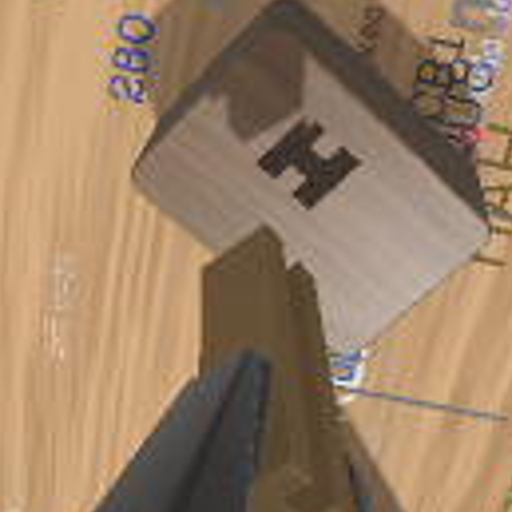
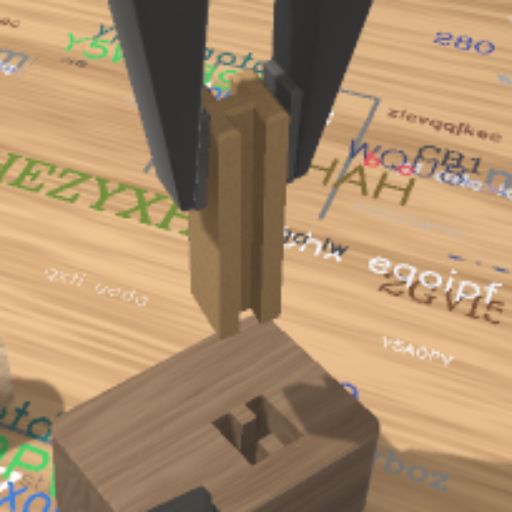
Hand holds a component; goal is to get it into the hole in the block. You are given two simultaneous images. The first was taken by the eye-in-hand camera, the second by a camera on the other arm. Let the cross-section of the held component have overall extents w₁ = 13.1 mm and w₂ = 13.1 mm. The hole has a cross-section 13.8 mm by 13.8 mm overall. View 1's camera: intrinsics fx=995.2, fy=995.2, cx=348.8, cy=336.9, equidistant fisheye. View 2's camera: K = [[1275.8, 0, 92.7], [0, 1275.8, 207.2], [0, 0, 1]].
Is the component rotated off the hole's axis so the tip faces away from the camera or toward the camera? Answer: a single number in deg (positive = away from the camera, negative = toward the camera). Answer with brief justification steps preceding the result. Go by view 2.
If it were straight, the component would be seen about 45° from end-on
It's seen about 37° from end-on
Its back end leans 45 - 37 = 8° toward the camera, so its tip points away from the camera
Final answer: 8
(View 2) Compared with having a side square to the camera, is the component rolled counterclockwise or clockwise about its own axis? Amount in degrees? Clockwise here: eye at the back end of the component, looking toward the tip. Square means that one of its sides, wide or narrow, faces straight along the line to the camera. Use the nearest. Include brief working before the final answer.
Across its tip, its midline runs from [209, 317] to [260, 296]
Square to the camera, that would run from [206, 306] to [264, 307]
So it's rolled about 27° counterclockwise
Final answer: counterclockwise, 27 degrees
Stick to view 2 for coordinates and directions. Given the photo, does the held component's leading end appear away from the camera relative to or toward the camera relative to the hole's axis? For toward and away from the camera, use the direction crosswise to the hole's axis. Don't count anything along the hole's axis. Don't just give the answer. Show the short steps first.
View 2: tip at [235, 306], hole at [257, 428]
View 1: tip at [257, 270], hole at [308, 162]
Let g be the gap along the axis, d the offset away from view 2's camera, and s the offset to the right in view 2
s ≈ -6.5 mm
In view 2 it looks 23.4 mm out along the axis: 0.64 g + 0.77 d + 0.01 s = 23.4
In view 1 it looks -5.3 mm across the axis (right is positive): -0.98 d - 0.22 s = -5.3
Solving: g = 28.4 mm, d = 6.9 mm
Final answer: away
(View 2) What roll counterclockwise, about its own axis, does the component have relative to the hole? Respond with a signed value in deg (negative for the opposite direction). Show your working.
Across its tip, its midline runs from [209, 317] to [260, 296]
Matched to the hole, that would run from [212, 321] to [257, 292]
So it's rolled about 11° clockwise
Final answer: -11
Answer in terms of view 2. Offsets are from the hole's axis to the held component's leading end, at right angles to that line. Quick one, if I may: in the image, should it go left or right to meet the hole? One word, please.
right
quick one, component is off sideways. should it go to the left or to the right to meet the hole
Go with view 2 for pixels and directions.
to the right
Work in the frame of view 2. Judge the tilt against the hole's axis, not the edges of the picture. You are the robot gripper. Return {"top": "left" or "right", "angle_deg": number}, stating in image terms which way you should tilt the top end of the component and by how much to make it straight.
{"top": "right", "angle_deg": 2}
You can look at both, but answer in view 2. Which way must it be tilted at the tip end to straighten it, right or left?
left
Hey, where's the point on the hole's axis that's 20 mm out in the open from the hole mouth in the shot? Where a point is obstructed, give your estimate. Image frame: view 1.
[300, 209]
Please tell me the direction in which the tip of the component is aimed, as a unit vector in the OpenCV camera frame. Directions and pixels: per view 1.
[-0.12, -0.56, 0.82]
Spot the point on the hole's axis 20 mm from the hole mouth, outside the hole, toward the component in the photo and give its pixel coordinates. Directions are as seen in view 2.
[263, 364]
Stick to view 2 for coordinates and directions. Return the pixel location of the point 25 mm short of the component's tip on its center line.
[235, 225]
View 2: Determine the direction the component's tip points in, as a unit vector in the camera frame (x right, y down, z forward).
[0.08, 0.66, 0.75]
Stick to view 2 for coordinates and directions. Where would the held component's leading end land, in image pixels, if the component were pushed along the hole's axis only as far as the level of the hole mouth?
[228, 400]
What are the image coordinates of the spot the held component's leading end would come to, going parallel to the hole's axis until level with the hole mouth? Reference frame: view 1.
[273, 196]
